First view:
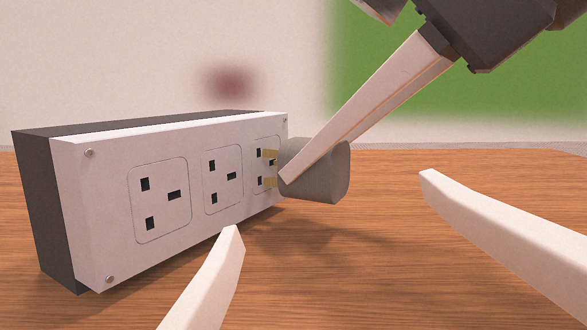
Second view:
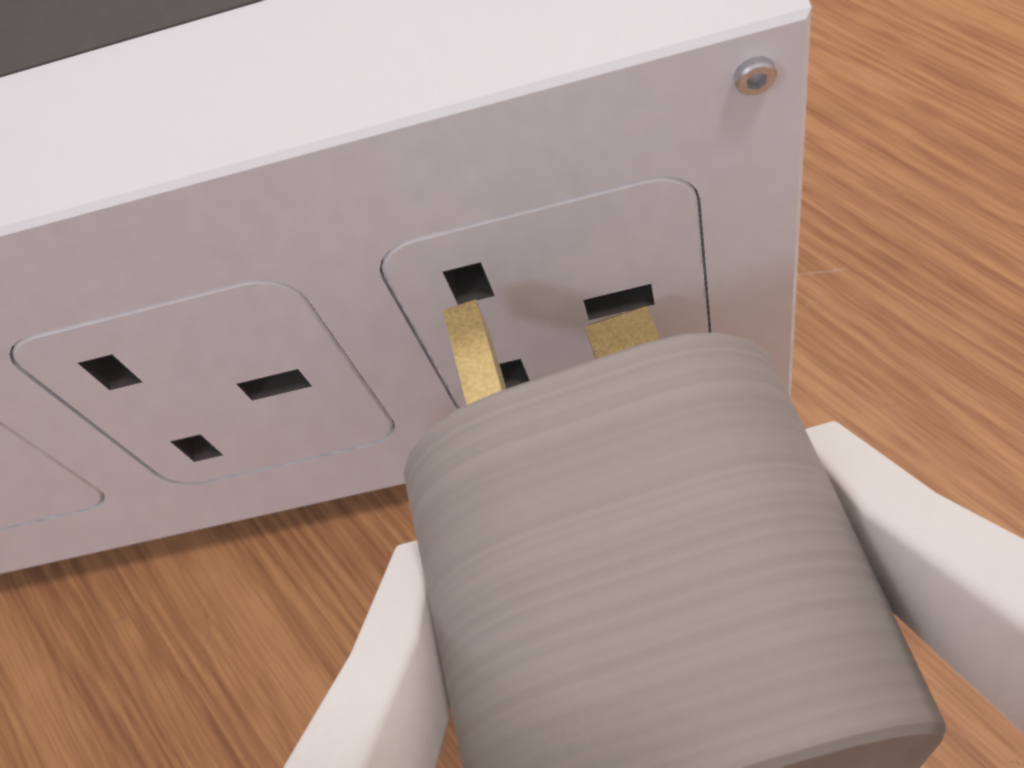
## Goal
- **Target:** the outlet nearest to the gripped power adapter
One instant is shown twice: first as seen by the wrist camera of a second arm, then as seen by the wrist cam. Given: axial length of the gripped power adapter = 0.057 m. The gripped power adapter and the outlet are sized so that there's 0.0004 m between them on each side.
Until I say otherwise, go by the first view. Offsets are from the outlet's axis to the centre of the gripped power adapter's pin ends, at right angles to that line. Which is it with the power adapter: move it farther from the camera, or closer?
Move it farther from the camera, 1.1 mm.
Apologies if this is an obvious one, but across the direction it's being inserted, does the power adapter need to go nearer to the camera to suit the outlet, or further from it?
further
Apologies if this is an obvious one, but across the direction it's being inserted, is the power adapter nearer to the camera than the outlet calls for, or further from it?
nearer
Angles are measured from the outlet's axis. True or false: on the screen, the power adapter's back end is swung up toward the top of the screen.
True
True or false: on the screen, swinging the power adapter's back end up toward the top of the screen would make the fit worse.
True
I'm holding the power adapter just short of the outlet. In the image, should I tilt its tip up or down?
Up
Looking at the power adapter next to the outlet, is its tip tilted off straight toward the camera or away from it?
Its tip is tilted off toward the camera.
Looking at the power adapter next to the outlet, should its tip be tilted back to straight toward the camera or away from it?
Its tip should be tilted back away from the camera.
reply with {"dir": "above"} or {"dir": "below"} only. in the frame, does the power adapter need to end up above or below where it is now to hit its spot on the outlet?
{"dir": "below"}
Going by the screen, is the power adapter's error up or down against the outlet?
The error is up on the screen.
